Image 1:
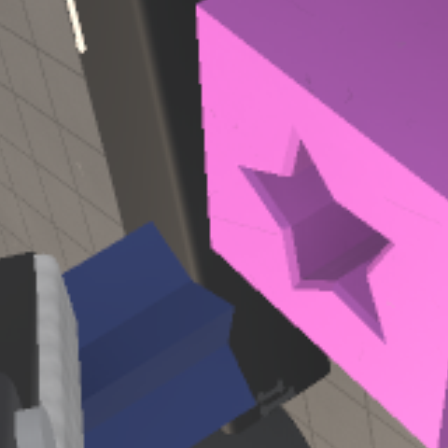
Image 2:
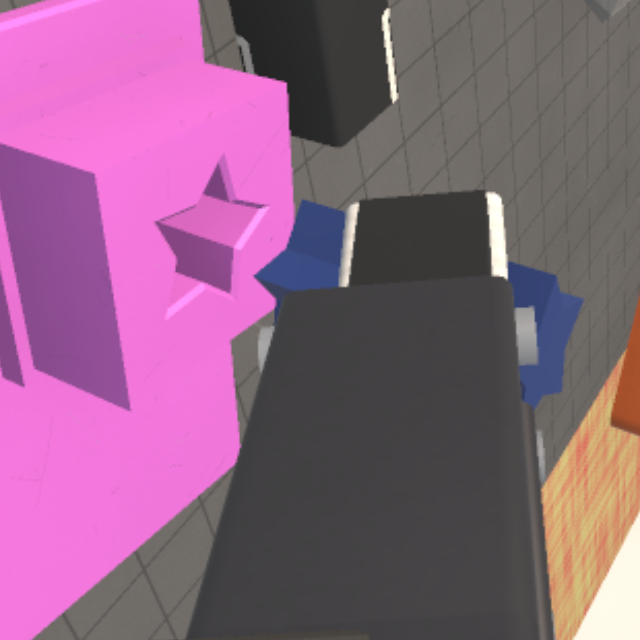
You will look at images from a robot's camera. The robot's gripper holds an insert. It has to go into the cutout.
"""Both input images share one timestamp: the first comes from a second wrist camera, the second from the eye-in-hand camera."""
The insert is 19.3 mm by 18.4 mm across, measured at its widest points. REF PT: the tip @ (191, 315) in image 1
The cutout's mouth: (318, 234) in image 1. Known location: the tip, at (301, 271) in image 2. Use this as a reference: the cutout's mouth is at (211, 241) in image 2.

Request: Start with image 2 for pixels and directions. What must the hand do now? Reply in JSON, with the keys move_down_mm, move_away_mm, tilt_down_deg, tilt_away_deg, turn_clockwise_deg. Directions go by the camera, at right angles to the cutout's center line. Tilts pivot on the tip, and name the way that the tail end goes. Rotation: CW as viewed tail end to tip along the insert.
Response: {"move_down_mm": 0.0, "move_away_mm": 0.2, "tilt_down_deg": 0, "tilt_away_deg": 0, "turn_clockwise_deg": 13}
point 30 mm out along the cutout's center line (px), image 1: (60, 395)
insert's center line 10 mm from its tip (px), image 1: (104, 370)
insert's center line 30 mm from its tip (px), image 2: (506, 340)
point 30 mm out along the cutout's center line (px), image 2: (397, 303)
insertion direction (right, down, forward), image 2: [-0.86, -0.25, 0.44]
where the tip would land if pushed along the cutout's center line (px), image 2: (211, 241)
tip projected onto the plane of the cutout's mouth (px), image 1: (319, 235)
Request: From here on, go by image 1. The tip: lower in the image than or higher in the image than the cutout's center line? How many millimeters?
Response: 0 mm
